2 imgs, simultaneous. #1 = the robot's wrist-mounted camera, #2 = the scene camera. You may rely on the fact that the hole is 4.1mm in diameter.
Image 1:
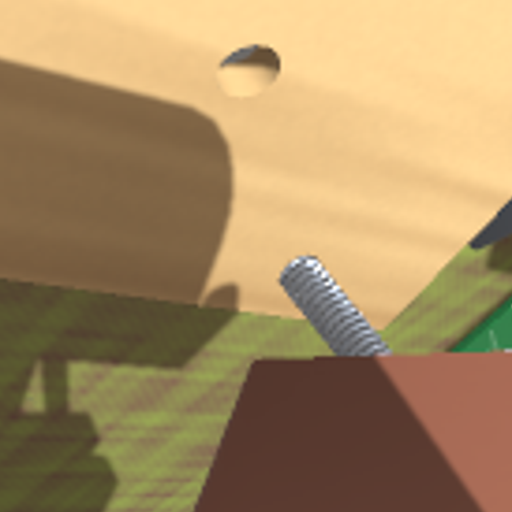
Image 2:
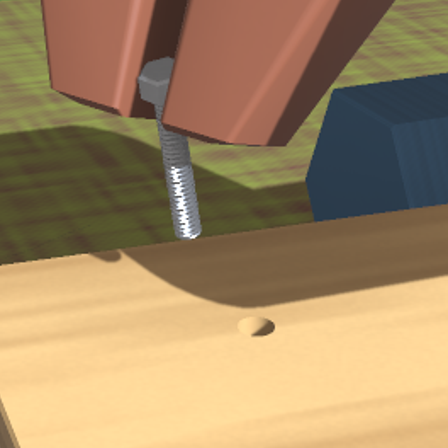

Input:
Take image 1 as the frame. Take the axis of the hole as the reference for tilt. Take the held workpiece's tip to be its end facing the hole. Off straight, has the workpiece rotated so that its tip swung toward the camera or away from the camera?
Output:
Toward the camera
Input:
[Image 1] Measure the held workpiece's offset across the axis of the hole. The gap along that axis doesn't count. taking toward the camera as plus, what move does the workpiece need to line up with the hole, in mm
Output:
+8.9 mm
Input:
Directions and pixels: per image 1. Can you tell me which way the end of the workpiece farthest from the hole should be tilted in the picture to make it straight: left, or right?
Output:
Left
